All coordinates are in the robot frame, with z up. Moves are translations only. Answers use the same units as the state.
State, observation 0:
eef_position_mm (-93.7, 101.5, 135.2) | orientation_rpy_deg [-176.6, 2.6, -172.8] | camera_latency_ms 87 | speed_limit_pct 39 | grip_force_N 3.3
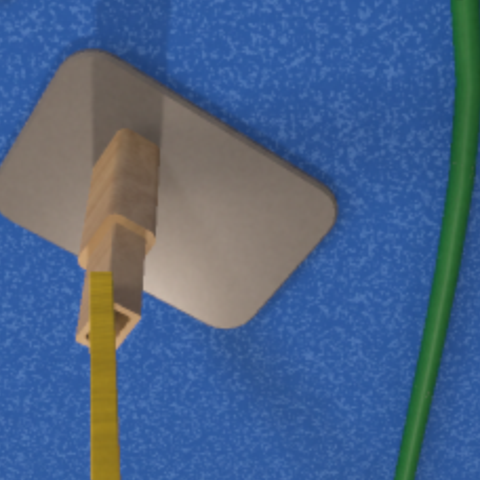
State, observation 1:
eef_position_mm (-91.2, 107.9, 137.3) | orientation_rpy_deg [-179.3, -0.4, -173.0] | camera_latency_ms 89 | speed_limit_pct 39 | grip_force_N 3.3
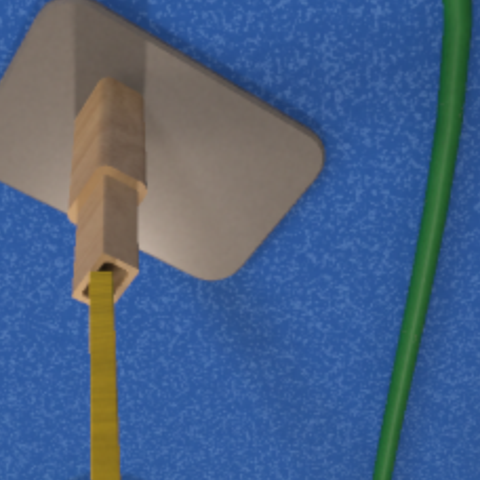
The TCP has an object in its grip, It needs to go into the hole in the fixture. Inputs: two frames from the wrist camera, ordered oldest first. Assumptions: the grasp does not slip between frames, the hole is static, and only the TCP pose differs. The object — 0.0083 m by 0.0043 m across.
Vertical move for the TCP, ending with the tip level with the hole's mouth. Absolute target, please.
(-91.2, 107.9, 134.9)

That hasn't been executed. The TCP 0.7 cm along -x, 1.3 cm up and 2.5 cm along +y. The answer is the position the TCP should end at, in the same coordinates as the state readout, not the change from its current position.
(-98.2, 132.9, 150.3)
